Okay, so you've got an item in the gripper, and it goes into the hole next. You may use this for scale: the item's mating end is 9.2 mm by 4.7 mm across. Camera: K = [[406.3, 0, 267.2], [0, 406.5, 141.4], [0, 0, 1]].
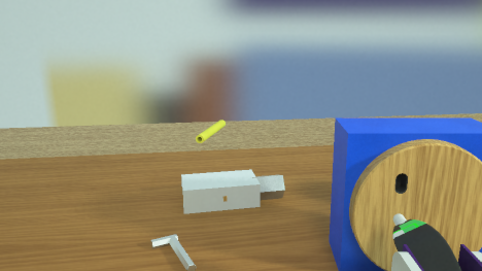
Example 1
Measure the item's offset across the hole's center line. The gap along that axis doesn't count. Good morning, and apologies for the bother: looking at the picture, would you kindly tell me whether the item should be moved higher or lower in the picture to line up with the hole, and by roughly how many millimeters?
Higher, by 10.3 mm
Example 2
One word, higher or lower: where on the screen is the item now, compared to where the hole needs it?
lower
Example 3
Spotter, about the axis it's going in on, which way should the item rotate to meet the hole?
Clockwise
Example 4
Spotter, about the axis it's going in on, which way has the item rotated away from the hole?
Counterclockwise
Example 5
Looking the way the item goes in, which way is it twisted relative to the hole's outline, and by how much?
Counterclockwise, 28°
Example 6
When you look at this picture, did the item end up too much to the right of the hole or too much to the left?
left
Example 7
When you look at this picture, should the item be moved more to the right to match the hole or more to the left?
right
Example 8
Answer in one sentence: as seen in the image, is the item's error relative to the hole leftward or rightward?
Its error is leftward.
